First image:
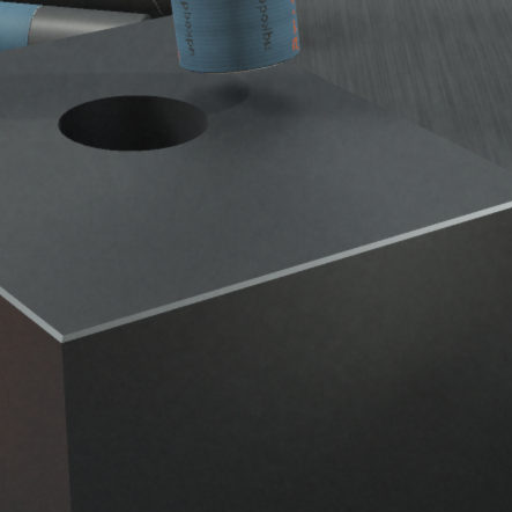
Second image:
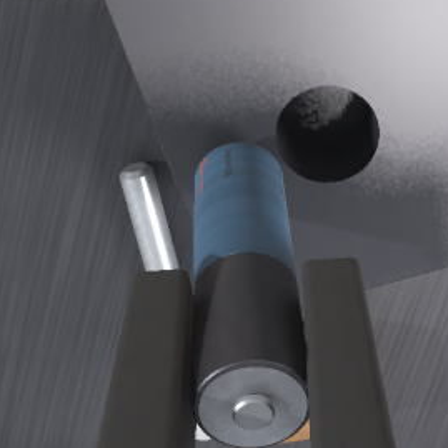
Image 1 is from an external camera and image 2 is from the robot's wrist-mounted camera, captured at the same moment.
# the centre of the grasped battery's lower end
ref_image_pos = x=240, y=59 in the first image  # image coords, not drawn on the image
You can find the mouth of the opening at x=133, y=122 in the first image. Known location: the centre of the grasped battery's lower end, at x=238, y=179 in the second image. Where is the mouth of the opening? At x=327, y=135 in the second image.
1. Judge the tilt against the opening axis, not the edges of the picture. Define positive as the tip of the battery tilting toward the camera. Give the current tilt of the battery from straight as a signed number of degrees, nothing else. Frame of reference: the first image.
7
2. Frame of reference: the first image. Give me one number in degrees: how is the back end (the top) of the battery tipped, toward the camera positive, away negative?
-7°
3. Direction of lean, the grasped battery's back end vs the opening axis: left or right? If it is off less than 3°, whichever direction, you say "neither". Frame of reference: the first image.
Left
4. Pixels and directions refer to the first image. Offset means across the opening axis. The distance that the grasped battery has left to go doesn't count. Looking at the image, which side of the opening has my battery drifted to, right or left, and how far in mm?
Right, 12 mm
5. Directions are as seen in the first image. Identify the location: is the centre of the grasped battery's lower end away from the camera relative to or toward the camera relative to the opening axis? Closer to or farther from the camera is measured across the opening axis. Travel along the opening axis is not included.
Away
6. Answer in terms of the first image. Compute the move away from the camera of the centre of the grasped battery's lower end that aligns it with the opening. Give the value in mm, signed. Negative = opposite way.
-10
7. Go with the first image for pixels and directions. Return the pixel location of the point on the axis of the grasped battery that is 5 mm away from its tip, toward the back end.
x=235, y=17
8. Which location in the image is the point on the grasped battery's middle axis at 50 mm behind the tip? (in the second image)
x=253, y=408
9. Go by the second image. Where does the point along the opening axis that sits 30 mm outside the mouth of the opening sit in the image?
x=335, y=215
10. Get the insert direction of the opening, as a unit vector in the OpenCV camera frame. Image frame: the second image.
[0.01, -0.34, 0.94]
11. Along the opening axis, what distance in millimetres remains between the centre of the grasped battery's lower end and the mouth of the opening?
4 mm
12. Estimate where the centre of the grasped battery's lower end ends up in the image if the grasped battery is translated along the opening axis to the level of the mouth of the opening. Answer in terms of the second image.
x=239, y=169
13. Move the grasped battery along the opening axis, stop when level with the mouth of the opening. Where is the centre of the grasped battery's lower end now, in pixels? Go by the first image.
x=240, y=91
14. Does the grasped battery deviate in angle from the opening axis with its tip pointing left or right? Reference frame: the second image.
Left
